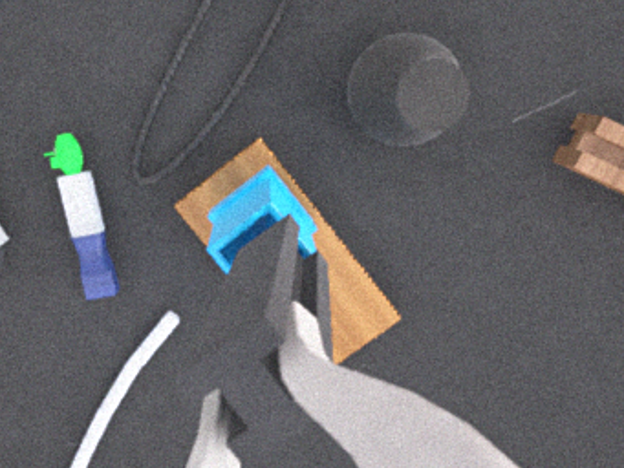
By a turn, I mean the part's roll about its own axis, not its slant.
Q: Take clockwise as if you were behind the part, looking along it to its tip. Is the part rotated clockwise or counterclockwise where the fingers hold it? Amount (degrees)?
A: clockwise, 11 degrees
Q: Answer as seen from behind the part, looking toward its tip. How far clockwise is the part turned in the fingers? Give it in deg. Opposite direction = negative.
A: 11
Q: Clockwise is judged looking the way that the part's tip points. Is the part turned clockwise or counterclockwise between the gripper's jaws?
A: clockwise
